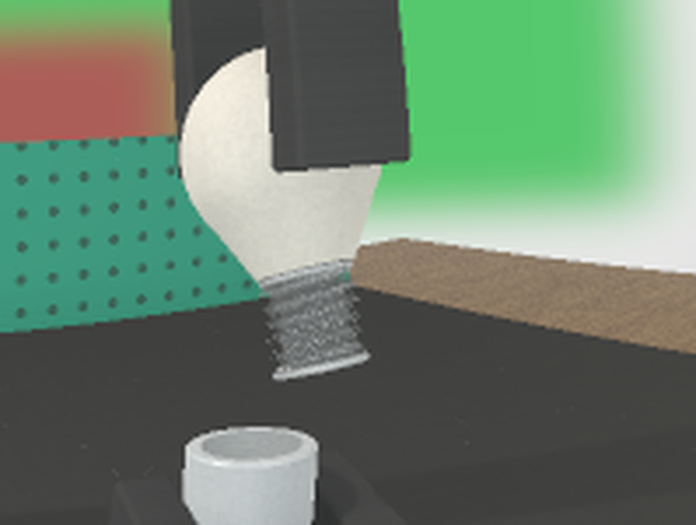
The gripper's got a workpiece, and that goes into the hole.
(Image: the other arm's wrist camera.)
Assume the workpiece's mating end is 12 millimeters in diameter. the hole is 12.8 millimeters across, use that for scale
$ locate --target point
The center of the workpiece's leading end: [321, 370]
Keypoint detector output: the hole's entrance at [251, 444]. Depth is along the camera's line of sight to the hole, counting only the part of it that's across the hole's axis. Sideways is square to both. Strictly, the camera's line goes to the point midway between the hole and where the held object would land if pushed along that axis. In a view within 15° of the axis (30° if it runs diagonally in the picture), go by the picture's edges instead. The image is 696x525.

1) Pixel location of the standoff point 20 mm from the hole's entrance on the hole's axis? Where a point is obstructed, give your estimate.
[255, 285]

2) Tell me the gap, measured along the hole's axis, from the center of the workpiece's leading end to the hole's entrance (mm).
10.0 mm

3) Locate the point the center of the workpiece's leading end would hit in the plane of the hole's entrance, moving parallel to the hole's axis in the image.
[317, 451]

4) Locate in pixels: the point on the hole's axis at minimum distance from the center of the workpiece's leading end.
[254, 366]

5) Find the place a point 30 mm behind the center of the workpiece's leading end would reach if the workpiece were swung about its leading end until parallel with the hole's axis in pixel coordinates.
[317, 113]

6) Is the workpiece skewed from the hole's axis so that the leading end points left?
No

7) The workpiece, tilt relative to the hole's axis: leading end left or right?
Right

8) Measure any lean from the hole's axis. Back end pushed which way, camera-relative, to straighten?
Toward the camera.

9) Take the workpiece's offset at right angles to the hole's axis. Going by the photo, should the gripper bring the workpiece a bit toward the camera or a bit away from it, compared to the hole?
A bit away from the camera, 3.7 mm.

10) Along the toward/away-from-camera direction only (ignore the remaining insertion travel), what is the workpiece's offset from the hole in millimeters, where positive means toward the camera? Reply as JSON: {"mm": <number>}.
{"mm": 3.7}
